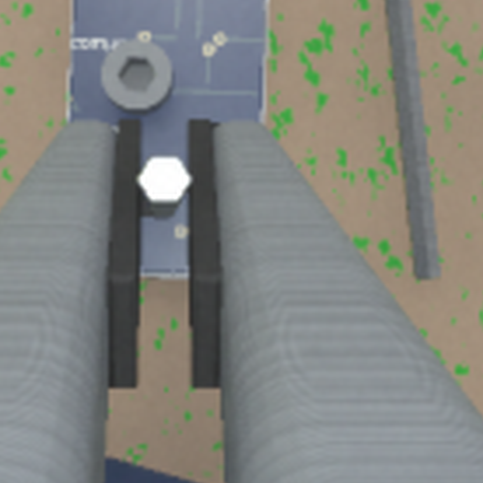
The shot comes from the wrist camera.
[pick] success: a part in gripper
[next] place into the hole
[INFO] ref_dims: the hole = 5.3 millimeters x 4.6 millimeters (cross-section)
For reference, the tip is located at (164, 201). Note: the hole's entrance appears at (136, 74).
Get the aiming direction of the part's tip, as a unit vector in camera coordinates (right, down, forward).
[0.00, 0.03, 1.00]

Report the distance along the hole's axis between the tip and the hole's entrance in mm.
Can't tell exactly when looking along the axis: probably 0 to 20 mm. A side view would help.

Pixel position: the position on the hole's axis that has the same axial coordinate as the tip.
(134, 68)

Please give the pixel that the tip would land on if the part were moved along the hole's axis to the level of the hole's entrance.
(166, 203)

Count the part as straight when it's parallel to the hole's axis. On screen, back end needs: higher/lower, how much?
Higher, 2°

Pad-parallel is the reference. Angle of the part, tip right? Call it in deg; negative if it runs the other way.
0

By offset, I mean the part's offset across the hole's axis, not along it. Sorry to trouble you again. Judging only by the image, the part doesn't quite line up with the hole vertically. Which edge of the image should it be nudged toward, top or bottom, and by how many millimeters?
Top, 18.6 mm

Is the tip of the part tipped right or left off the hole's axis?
Left

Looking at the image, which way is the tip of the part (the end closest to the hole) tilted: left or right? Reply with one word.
left
